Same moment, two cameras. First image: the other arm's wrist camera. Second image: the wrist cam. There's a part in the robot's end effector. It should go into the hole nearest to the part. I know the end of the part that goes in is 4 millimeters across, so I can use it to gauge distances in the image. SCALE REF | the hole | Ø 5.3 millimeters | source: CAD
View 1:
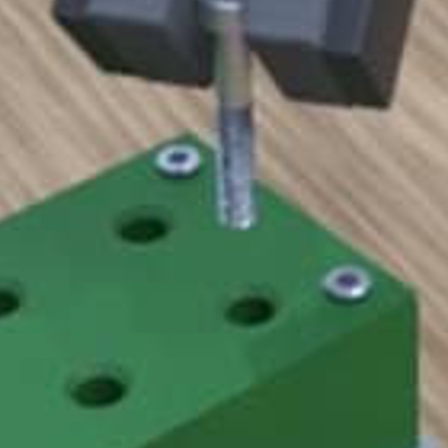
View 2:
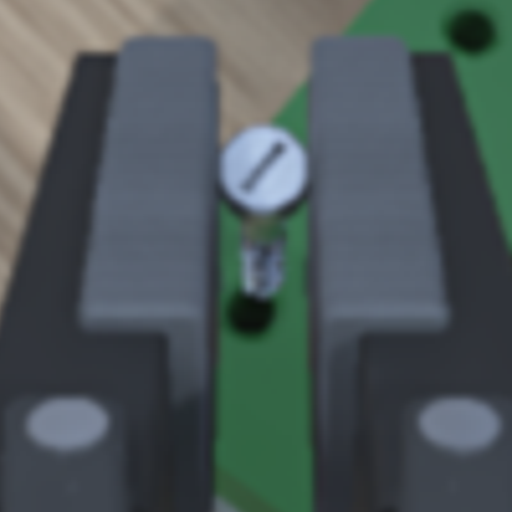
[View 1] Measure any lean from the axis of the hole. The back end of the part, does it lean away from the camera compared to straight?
No
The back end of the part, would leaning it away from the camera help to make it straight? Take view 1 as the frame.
Yes
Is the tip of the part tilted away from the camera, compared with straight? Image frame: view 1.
Yes
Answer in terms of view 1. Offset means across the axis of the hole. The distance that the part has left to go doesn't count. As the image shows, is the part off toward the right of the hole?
No
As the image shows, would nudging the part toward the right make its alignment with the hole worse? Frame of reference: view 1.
No
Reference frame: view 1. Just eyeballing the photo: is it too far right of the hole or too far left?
It's too far left.
